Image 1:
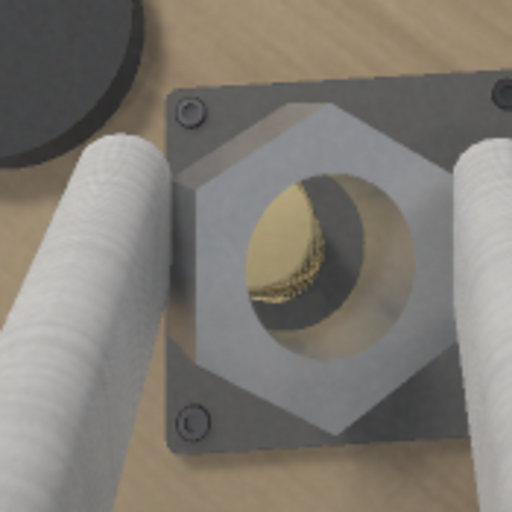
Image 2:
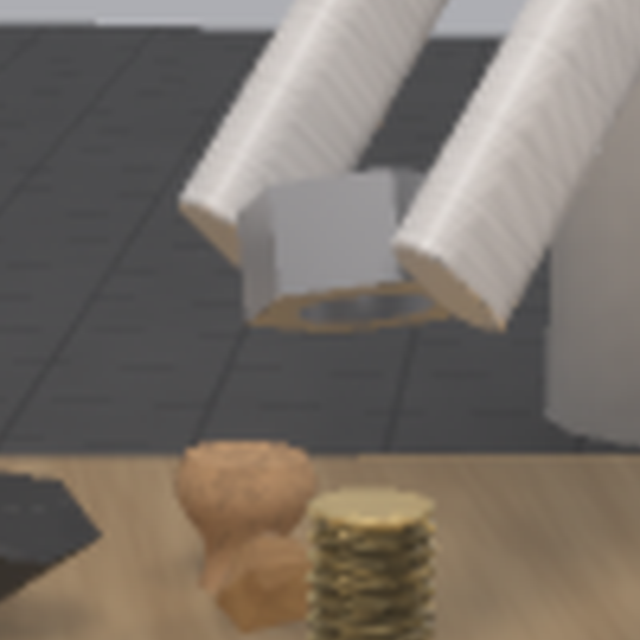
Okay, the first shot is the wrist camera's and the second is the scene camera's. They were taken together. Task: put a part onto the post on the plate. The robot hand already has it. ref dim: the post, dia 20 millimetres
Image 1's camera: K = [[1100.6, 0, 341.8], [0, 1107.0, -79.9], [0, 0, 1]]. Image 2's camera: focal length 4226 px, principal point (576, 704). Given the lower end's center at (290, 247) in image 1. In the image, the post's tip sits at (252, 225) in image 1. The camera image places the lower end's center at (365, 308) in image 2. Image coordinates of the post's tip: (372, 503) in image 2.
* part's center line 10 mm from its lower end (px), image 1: (314, 257)
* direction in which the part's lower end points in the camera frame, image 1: [-0.33, 0.15, 0.93]
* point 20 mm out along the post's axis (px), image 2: (374, 371)
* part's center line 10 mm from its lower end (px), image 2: (359, 243)
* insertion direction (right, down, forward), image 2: [-0.03, 0.96, 0.28]
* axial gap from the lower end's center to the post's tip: 0.0278 m
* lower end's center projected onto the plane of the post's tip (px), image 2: (362, 489)
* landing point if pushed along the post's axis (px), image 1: (299, 261)
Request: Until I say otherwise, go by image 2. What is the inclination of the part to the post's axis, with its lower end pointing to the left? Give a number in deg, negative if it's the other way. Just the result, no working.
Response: -6.2
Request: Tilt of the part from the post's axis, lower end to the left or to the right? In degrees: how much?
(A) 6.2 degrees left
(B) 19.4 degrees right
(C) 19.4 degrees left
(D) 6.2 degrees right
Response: D
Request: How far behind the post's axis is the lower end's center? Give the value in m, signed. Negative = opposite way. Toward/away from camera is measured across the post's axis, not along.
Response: 0.0089
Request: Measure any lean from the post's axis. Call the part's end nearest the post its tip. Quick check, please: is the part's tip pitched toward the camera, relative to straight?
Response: Yes
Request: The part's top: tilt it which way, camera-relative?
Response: Toward the camera.
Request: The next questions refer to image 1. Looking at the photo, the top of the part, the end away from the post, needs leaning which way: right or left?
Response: left
